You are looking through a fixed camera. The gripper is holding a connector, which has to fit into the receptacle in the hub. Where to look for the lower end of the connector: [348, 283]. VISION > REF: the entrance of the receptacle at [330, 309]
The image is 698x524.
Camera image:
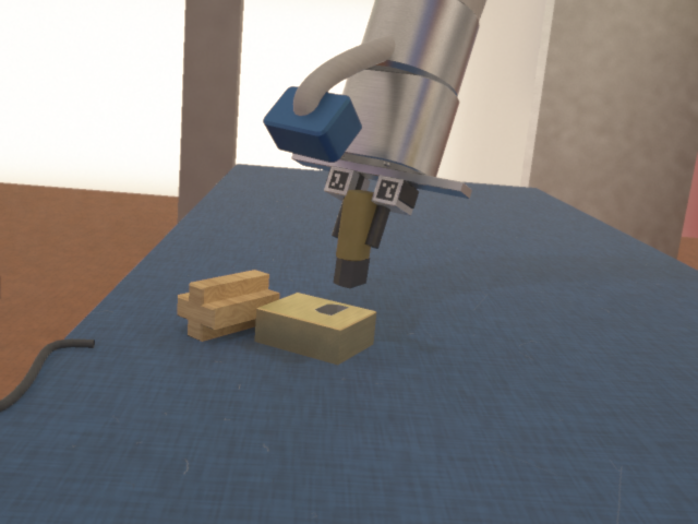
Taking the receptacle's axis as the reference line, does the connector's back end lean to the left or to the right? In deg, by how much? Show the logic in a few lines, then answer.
Leading end at [348, 283]
50 mm back along its center line: [360, 205]
If it were straight, that would be at [355, 205]
The difference has a component of 4.3 px to the right
At about 1.62 px/mm, that's 4.3 / 1.62 = 2.7 mm
Its back end leans asin(2.7 / 50) = 3° that way, so its leading end points to the left
So: 3 degrees right
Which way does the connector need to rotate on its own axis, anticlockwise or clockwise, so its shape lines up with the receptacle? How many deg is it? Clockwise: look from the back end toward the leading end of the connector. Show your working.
Across its leading end, its midline runs from [338, 281] to [358, 286]
Matched to the receptacle, that would run from [339, 281] to [358, 286]
So it's rolled about 2° anticlockwise
So: 2 degrees clockwise
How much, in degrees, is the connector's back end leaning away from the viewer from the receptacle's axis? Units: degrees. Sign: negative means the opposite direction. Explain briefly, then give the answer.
If it were straight, the connector would be seen about 75° from end-on
It's seen about 77° from end-on
Its back end leans 77 - 75 = 2° away from the viewer, so its leading end points toward the viewer
So: +2
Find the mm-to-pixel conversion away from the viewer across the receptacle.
0.5
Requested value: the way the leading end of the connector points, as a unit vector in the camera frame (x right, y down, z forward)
[-0.14, 0.97, 0.19]
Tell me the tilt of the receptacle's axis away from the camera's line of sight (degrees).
73
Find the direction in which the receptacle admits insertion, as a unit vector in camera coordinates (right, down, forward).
[-0.09, 0.97, 0.23]
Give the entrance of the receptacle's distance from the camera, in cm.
48.8 cm
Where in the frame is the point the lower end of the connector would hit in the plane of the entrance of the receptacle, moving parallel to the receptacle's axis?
[345, 313]
